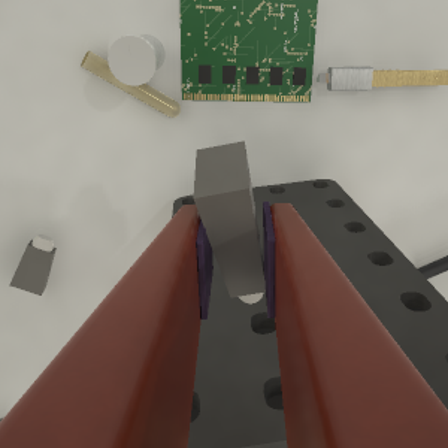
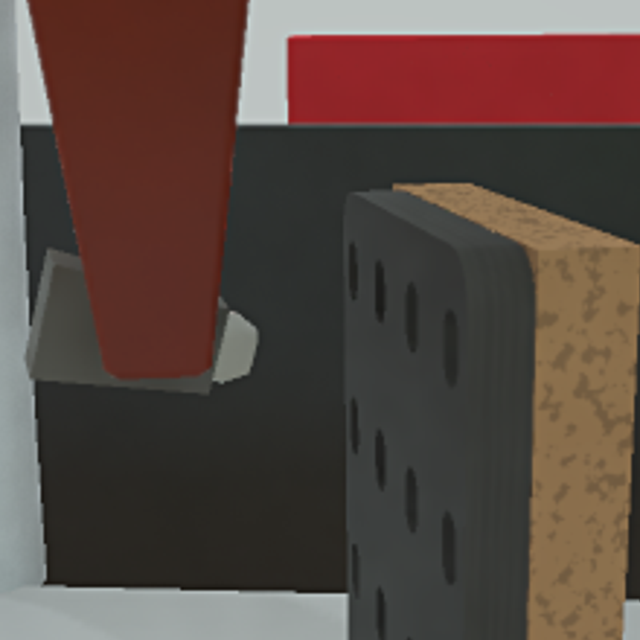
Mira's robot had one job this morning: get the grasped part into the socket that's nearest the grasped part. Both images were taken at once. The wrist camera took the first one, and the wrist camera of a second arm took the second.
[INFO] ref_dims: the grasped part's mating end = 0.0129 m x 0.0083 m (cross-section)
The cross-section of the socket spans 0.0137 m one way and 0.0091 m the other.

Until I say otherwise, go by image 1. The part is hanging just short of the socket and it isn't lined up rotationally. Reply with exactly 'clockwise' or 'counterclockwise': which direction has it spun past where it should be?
clockwise

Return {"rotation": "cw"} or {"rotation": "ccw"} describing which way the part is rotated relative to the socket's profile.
{"rotation": "cw"}

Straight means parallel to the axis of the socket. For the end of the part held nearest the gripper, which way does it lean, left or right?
left

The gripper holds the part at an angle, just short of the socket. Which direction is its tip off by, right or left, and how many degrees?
Right, 5 degrees

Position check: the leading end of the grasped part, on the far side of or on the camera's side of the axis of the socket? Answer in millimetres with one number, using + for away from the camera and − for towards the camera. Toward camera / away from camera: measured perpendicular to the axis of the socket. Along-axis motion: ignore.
3.4

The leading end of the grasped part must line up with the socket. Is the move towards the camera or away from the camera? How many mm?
3.4 mm towards

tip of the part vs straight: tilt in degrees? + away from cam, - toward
+15°

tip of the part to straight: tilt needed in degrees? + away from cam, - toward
-15°
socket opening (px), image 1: [280, 392]
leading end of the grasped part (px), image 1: [251, 291]
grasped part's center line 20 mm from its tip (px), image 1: [236, 232]
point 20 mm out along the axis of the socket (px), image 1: [274, 332]
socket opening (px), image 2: [411, 317]
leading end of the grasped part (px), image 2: [250, 351]
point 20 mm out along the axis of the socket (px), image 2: [306, 322]
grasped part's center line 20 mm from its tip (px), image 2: [141, 331]
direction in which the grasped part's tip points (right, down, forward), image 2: [0.92, 0.15, 0.37]
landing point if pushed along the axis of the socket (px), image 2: [417, 342]
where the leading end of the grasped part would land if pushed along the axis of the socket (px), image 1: [262, 386]
